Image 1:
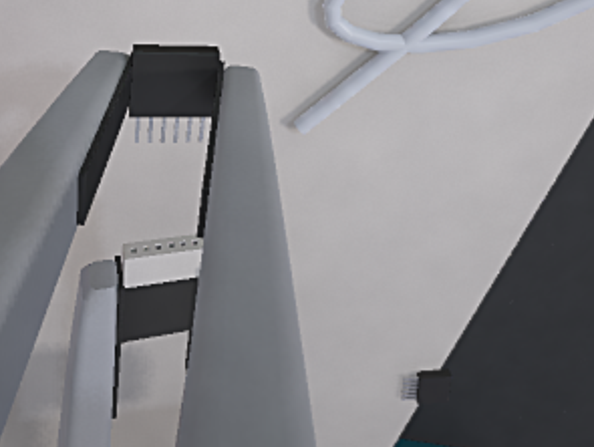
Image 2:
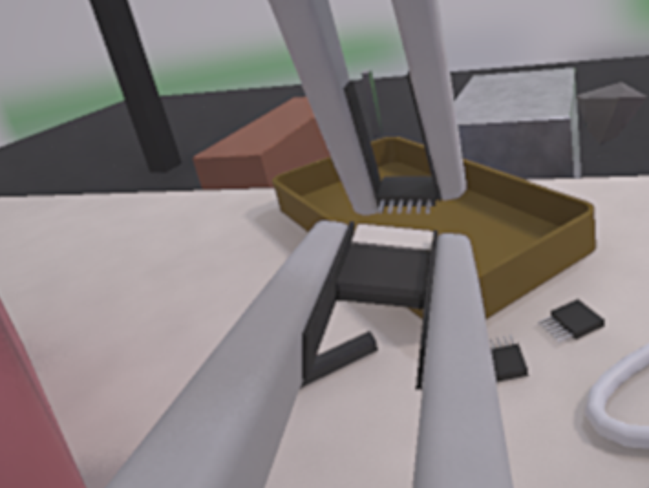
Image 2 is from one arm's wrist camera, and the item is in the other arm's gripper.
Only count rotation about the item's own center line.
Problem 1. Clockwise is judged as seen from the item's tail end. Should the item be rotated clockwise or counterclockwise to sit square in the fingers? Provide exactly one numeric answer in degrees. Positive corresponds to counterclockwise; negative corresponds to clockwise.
-11.9

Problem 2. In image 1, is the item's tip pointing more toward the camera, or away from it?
away

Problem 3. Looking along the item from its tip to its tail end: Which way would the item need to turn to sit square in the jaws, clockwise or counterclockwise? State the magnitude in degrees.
11.9° counterclockwise

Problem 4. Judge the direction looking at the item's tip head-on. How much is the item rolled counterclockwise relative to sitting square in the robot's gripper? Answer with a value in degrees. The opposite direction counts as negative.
-11.9

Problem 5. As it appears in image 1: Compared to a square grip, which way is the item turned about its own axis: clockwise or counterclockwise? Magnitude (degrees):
11.9° counterclockwise
